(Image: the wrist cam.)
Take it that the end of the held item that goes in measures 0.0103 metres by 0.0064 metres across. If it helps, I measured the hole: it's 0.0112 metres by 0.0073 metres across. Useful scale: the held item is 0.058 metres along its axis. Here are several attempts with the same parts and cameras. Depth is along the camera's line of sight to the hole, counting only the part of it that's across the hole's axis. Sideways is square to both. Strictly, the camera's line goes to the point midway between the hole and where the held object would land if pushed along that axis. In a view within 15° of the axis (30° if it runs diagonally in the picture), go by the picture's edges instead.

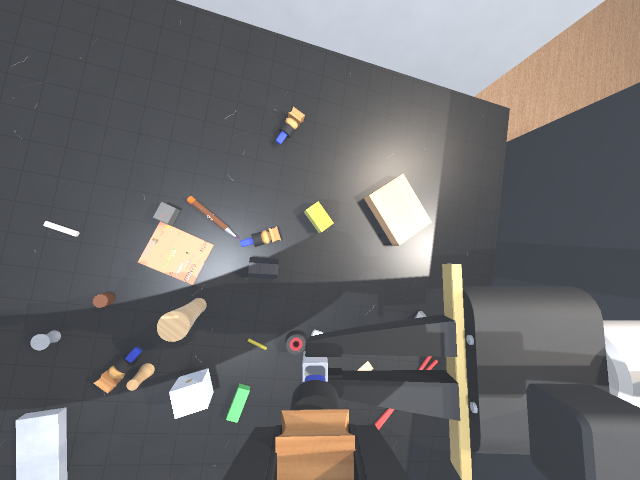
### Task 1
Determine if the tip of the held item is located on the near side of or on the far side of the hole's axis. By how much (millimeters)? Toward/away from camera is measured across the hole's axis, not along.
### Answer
0.0 mm
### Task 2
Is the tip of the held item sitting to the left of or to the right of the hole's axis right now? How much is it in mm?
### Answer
0.0 mm
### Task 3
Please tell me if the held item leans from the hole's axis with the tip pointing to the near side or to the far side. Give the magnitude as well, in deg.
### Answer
0 degrees
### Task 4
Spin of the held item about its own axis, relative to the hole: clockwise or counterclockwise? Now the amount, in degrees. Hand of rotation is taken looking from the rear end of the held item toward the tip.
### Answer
0 degrees
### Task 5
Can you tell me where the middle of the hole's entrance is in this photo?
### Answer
[315, 372]
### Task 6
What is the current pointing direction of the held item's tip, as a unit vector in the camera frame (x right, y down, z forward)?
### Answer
[-0.02, 0.08, 1.00]

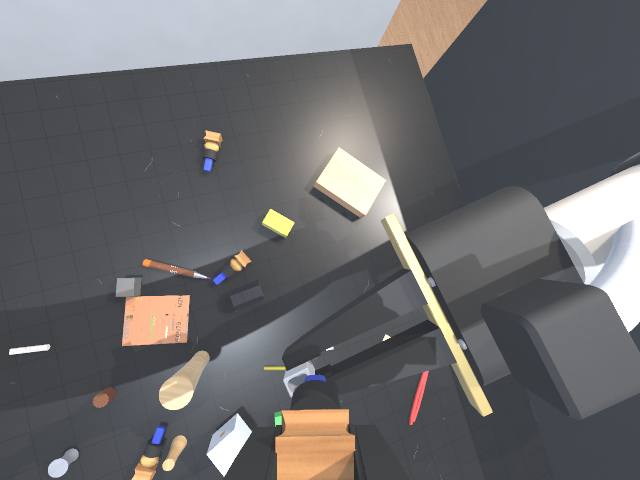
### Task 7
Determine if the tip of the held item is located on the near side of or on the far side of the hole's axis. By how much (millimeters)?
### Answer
Near side, 2.4 mm
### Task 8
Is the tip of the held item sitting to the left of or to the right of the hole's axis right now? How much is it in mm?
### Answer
Right, 7.9 mm
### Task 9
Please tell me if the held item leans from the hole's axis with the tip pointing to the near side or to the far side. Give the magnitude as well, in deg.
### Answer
0 degrees
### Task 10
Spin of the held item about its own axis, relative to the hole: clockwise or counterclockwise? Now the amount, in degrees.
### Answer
Clockwise, 25 degrees
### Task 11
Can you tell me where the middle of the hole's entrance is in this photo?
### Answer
[299, 383]
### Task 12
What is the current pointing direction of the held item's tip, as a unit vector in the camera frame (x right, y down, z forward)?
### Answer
[-0.02, 0.08, 1.00]

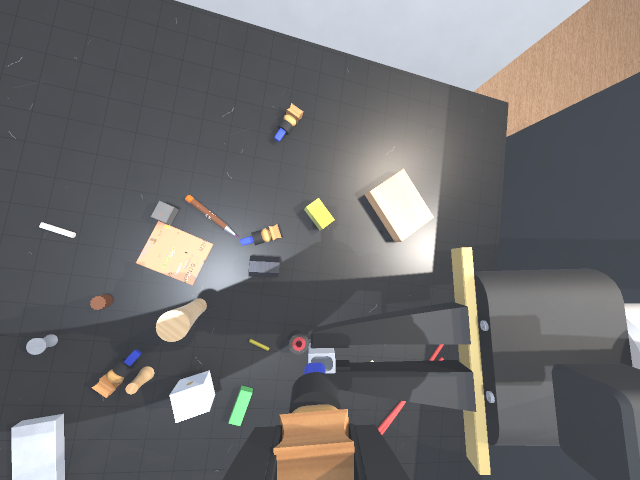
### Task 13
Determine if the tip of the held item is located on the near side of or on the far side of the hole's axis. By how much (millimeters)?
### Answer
Far side, 1.3 mm
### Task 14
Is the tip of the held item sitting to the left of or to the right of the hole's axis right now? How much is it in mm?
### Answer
Left, 3.6 mm
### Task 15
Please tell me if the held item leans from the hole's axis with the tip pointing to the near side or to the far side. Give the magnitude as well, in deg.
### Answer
Near side, 8 degrees
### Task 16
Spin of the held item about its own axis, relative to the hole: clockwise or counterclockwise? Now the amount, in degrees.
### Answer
Counterclockwise, 2 degrees
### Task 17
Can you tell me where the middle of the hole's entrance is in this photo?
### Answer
[321, 363]
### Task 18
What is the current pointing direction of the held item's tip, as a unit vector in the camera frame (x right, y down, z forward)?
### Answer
[-0.03, -0.05, 1.00]

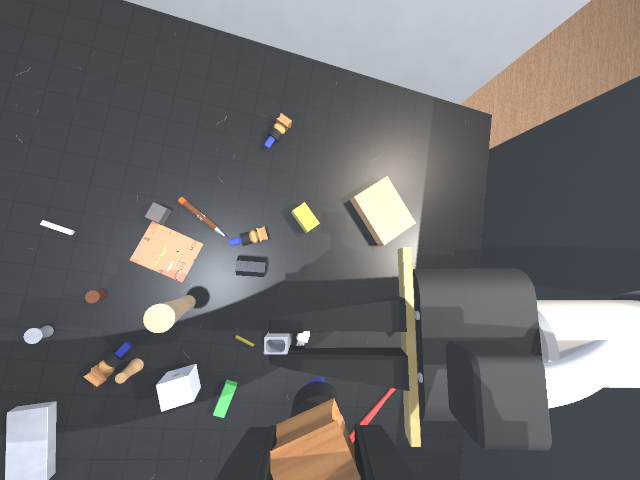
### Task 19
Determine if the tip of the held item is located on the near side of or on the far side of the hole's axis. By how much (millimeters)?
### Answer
Far side, 7.0 mm
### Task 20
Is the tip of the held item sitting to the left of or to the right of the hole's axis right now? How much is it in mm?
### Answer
Right, 25.4 mm
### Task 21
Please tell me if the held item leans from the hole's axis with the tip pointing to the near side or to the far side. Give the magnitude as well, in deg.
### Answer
0 degrees
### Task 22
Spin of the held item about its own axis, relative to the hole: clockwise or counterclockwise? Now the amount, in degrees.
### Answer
Counterclockwise, 23 degrees
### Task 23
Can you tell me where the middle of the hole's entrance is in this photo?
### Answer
[275, 345]
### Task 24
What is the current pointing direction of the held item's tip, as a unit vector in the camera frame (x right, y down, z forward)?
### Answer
[-0.02, 0.12, 0.99]

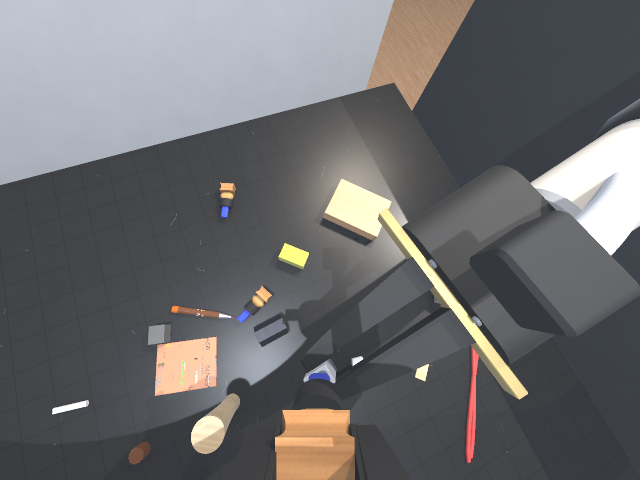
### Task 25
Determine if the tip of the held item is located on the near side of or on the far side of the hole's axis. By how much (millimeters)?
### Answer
Near side, 1.8 mm
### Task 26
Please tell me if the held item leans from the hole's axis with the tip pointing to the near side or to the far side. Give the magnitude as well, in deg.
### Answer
Near side, 9 degrees
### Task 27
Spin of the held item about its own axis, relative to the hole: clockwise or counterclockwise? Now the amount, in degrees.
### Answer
Clockwise, 32 degrees
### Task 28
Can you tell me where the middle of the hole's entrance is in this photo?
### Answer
[319, 381]
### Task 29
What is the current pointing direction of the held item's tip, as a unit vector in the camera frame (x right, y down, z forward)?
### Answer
[0.02, 0.06, 1.00]

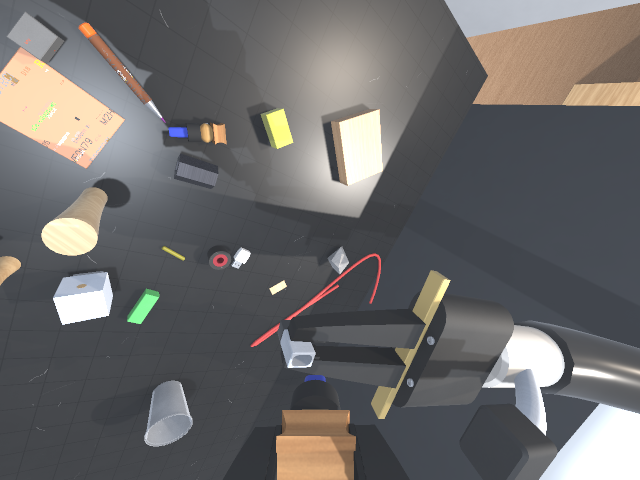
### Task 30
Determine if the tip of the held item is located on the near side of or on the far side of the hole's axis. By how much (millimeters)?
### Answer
Far side, 2.8 mm
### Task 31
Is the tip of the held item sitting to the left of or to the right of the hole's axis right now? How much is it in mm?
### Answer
Right, 2.7 mm
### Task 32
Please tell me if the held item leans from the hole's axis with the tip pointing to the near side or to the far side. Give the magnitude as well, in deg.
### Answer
Far side, 31 degrees
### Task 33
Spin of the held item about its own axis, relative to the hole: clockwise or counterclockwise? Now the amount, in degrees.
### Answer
Counterclockwise, 12 degrees
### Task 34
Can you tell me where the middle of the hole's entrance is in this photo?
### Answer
[301, 360]
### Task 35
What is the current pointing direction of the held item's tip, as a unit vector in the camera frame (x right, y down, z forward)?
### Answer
[-0.02, 0.08, 1.00]

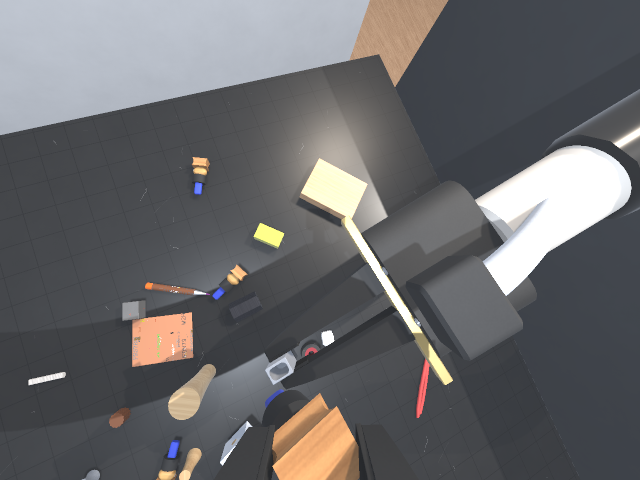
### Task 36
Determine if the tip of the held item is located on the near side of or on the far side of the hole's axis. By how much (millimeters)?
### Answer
Far side, 2.7 mm
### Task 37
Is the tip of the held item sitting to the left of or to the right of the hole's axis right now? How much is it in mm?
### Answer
Right, 3.2 mm
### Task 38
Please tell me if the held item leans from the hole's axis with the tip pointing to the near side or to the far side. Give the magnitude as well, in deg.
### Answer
Far side, 16 degrees
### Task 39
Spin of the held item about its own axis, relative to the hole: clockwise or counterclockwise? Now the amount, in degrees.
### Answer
Clockwise, 2 degrees
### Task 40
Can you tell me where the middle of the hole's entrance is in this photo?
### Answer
[279, 371]
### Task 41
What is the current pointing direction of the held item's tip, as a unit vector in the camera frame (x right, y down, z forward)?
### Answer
[-0.39, 0.22, 0.89]

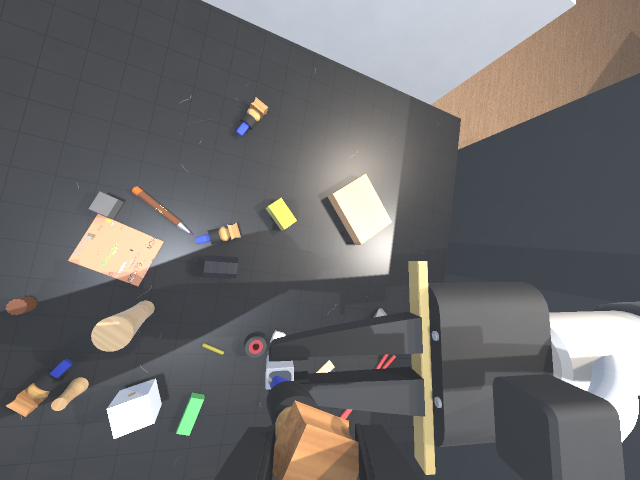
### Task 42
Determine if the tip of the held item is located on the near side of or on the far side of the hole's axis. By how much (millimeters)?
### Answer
Far side, 1.5 mm
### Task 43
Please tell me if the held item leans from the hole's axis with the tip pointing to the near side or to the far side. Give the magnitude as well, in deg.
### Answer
Near side, 1 degree
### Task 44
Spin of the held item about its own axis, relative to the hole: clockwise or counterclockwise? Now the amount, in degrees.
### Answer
Clockwise, 28 degrees
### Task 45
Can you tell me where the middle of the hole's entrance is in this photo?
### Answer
[279, 378]
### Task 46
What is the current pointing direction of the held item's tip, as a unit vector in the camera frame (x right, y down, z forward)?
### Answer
[-0.36, 0.07, 0.93]
